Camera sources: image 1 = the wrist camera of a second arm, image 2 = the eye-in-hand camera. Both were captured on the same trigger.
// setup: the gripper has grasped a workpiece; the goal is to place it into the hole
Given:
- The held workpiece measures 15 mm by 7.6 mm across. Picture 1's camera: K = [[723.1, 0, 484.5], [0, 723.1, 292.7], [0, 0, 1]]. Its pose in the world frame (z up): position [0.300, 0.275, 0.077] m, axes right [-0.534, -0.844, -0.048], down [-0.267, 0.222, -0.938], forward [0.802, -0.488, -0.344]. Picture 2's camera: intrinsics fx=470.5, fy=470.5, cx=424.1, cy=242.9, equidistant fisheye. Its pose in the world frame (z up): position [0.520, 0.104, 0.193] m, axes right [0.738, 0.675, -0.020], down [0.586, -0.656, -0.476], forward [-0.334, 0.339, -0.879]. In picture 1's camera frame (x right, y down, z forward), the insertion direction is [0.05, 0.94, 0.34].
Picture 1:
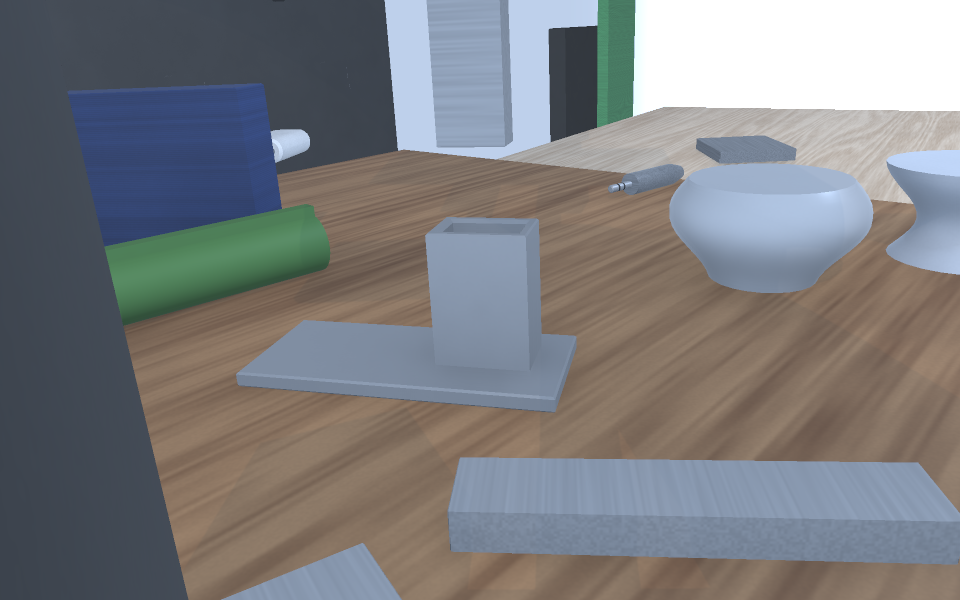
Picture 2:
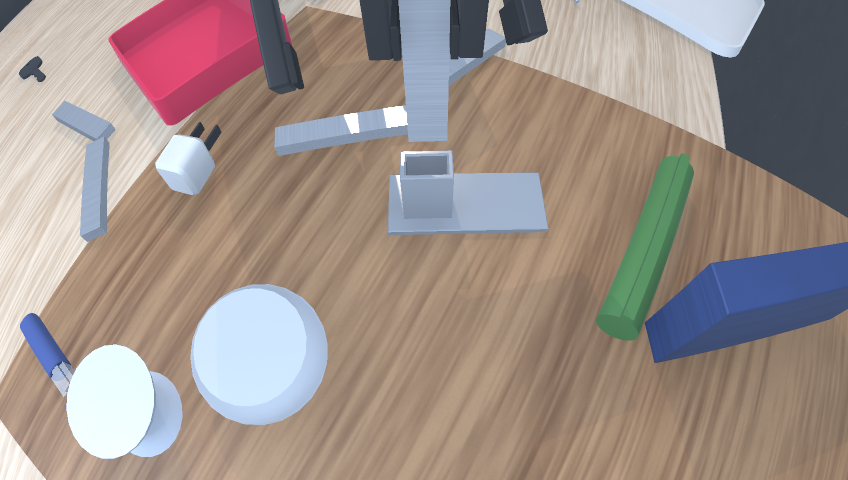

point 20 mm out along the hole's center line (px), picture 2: (425, 132)
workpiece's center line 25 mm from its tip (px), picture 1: (468, 20)
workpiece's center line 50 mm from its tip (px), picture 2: (425, 31)
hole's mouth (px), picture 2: (426, 164)
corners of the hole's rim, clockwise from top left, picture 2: (406, 155), (446, 154), (447, 173), (405, 174)
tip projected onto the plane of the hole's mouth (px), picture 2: (428, 162)
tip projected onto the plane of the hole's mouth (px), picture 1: (479, 226)
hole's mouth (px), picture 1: (483, 225)

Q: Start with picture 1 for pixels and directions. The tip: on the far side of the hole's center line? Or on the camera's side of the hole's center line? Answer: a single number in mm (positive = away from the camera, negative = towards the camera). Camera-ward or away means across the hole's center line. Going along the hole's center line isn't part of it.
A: -0.4

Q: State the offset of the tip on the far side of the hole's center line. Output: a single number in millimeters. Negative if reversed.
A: -0.4
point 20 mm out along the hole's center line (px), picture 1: (478, 135)
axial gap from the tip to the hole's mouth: 18.2 mm
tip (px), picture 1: (475, 144)

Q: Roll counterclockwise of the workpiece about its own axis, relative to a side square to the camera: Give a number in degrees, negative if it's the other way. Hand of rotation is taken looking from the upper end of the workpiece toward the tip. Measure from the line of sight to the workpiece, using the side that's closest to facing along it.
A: -16

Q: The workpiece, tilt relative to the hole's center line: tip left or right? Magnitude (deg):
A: 0°

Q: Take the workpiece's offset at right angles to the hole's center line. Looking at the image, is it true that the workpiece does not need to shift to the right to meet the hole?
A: No

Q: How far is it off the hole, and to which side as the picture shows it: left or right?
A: 0.9 mm to the left
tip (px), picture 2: (427, 134)

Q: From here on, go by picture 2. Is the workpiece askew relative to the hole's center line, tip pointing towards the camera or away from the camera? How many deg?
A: 0°

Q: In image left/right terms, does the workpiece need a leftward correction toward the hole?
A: Yes

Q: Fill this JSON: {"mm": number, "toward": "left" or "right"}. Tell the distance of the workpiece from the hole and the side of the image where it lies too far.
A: {"mm": 0.7, "toward": "right"}

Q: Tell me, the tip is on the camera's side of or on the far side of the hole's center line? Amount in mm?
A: far side, 0.6 mm
